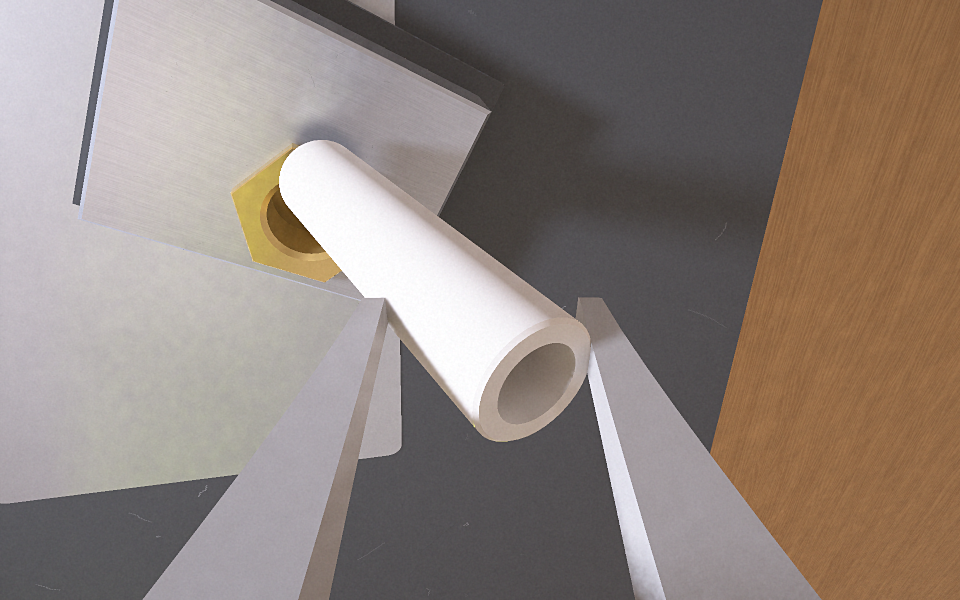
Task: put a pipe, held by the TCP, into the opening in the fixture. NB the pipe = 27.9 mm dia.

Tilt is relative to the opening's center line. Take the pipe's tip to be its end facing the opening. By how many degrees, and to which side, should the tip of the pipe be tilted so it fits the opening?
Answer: 20° to the right
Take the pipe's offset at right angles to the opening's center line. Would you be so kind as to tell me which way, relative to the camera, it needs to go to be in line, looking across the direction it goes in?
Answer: Away from the camera
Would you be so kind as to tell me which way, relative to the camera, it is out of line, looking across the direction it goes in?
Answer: Toward the camera
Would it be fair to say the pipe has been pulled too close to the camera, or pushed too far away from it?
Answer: pulled
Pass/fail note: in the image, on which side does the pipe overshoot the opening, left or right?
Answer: Right
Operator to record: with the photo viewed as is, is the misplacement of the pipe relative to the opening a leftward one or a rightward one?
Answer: Rightward
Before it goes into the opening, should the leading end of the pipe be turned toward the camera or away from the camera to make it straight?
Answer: toward
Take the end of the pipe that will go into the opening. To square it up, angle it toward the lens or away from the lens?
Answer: Toward the lens
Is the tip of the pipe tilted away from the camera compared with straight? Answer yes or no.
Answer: yes
